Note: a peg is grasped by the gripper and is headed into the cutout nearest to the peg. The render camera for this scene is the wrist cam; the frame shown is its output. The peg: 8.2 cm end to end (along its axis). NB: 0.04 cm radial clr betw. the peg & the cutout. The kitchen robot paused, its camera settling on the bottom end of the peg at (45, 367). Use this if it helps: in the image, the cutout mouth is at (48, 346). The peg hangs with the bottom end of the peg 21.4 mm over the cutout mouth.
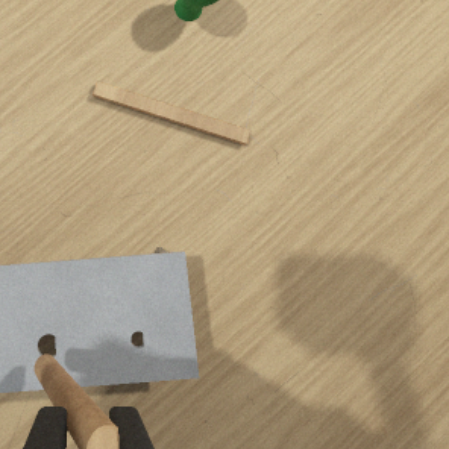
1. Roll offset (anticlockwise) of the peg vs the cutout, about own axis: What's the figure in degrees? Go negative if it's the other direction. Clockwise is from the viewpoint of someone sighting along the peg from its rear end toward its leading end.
-3.8
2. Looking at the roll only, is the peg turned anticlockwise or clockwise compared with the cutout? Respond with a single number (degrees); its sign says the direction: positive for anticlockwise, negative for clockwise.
-3.8
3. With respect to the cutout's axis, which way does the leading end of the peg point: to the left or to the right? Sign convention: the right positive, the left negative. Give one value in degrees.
-10.5
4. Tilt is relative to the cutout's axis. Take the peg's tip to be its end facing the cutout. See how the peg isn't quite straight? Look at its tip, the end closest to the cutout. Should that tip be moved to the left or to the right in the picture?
Right
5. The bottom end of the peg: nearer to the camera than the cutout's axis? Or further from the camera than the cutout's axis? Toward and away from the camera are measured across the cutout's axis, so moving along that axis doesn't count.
Nearer
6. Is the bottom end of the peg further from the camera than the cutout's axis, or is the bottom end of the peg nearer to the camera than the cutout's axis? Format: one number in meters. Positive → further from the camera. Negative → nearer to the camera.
-0.0009
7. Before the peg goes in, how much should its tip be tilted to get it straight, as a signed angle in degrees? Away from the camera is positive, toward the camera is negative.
-14.1°
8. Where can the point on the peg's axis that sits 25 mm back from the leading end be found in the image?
(57, 383)
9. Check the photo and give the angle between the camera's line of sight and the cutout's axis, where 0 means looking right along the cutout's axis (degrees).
20.1
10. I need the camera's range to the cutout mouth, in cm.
20.7 cm
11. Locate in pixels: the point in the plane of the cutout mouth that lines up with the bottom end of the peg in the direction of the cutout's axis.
(50, 344)
